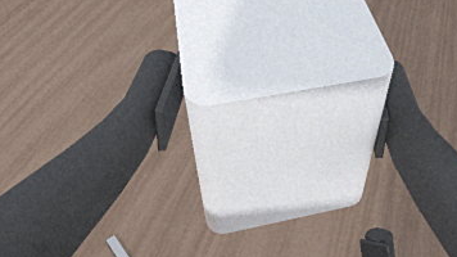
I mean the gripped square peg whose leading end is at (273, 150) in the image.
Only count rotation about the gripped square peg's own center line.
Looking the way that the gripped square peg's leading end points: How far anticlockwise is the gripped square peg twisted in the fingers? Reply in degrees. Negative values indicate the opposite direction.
14
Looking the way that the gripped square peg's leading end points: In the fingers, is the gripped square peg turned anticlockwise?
Yes
